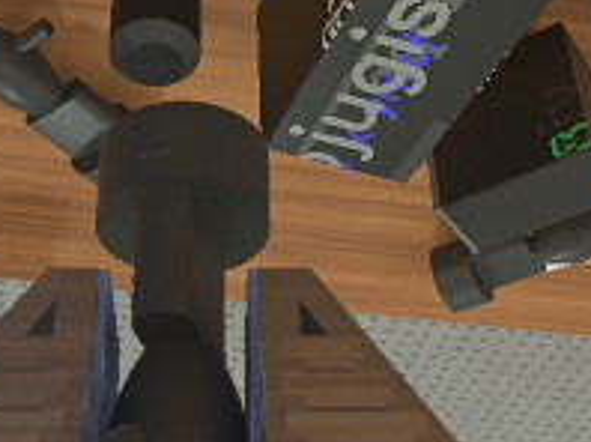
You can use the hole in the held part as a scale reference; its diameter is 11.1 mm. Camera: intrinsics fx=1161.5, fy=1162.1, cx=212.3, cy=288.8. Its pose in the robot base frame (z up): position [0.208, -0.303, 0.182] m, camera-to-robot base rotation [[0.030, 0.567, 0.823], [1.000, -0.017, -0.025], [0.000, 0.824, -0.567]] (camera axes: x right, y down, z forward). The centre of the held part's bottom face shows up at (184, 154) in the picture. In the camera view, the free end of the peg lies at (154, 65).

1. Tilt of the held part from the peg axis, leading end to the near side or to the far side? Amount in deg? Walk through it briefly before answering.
Leading end at (184, 154)
30 mm back along its center line: (179, 408)
If it were straight, that would be at (180, 401)
The difference has a component of 7.3 px to the far side
At about 5.23 px/mm, that's 7.3 / 5.23 = 1.4 mm
Its tail end leans asin(1.4 / 30) = 3° that way, so its leading end points to the near side
Final answer: 3° to the near side
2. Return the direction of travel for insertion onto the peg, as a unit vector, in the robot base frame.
[0.00, 0.00, -1.00]
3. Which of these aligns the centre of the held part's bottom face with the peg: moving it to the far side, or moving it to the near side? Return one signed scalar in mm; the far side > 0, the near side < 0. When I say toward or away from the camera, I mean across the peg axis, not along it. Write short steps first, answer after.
Leading end at (184, 154), peg at (154, 65)
Gap along the axis ≈ 10.7 mm
Pushed straight on, it lands at (185, 82)
Its miss has a component of 15.6 px to the far side
Scale that way ≈ 6.47 px/mm
Offset = 15.6 / 6.47 = 2.4 mm
Final answer: -2.4
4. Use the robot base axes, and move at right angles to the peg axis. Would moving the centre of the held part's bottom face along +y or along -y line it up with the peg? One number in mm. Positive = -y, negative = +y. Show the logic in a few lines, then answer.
Move right ≈ -3.6 mm, along [0.08, 1.00, 0.00]
Move to the far side ≈ -2.4 mm, along [1.00, -0.08, 0.00]
y: -3.6 × 1.0 + -2.4 × -0.08 = -3.4 mm
Final answer: 3.4
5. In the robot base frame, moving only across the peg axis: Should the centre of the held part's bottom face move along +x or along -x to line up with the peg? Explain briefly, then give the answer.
Move right ≈ -3.6 mm, along [0.08, 1.00, 0.00]
Move to the far side ≈ -2.4 mm, along [1.00, -0.08, 0.00]
x: -3.6 × 0.08 + -2.4 × 1.0 = -2.7 mm
Final answer: -x
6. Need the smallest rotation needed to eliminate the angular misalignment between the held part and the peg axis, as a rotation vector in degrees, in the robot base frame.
[0, -3, 0]
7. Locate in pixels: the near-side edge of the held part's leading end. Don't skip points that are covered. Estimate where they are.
(187, 98)
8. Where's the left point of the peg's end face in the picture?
(123, 64)
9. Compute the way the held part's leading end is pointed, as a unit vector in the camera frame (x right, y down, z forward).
[0.00, -0.85, 0.53]
